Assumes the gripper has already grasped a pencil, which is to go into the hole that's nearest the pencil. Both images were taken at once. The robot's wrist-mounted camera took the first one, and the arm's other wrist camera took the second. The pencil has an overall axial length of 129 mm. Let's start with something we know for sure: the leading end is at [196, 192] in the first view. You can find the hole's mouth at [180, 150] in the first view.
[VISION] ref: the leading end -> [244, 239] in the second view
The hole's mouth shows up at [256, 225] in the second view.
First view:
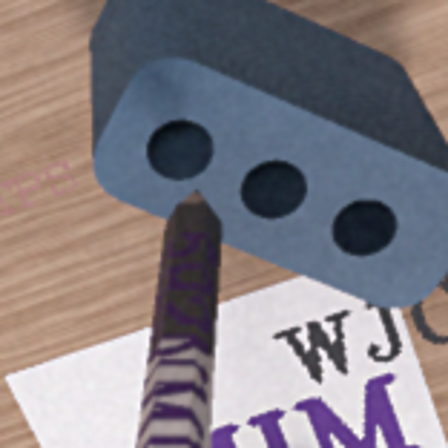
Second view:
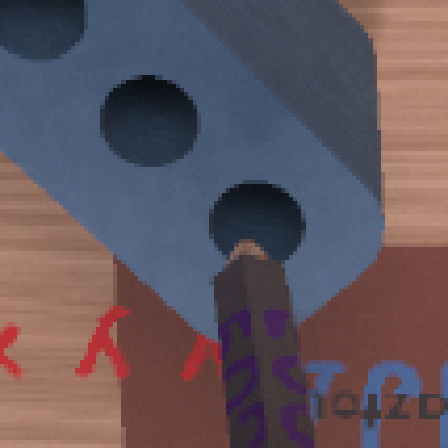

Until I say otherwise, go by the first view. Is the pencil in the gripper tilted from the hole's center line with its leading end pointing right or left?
Right
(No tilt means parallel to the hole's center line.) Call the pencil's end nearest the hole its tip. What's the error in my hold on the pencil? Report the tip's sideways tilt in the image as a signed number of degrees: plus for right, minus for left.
7°
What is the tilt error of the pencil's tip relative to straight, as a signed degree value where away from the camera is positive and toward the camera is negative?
+2°
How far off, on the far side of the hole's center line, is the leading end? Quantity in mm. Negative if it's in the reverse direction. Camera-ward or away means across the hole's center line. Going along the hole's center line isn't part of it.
2.6
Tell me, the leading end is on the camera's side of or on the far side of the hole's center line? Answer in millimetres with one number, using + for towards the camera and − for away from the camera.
-2.6
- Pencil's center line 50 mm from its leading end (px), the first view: [177, 395]
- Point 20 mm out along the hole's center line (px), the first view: [190, 213]
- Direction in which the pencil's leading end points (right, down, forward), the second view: [-0.11, -0.50, 0.86]
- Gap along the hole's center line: 9.1 mm
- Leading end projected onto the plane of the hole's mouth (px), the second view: [248, 201]
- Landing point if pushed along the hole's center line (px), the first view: [191, 164]
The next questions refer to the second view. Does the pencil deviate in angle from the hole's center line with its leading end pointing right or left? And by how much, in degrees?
Left, 7 degrees
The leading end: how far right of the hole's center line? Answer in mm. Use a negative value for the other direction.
-1.1
